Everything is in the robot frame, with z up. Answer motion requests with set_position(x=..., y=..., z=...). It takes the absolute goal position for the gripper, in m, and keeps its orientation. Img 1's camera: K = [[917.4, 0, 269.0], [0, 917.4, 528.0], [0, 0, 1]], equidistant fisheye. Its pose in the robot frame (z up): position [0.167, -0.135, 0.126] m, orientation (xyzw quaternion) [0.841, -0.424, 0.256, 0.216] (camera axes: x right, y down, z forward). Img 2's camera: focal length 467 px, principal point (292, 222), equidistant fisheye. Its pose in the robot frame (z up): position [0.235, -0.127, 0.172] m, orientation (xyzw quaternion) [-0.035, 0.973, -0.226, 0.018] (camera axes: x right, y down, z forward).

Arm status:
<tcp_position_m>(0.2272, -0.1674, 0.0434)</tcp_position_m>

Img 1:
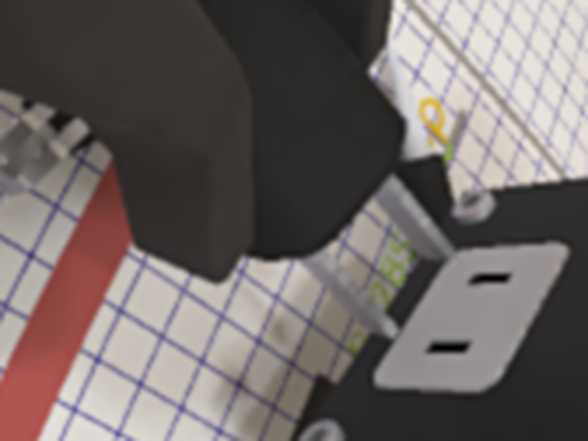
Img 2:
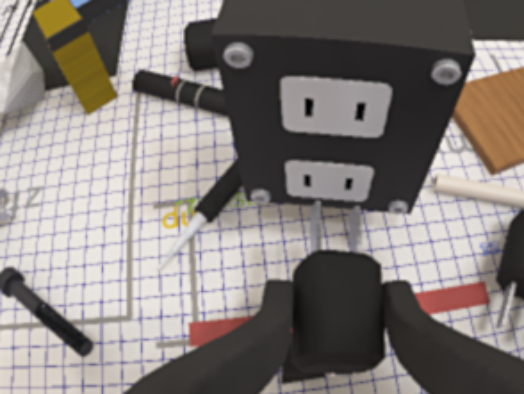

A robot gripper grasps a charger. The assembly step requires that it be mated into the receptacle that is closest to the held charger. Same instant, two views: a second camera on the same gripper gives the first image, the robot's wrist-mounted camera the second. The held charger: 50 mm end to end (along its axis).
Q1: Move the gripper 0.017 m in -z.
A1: set_position(x=0.2272, y=-0.1674, z=0.0264)
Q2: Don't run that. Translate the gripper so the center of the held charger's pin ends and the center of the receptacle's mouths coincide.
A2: set_position(x=0.2298, y=-0.1737, z=0.0476)
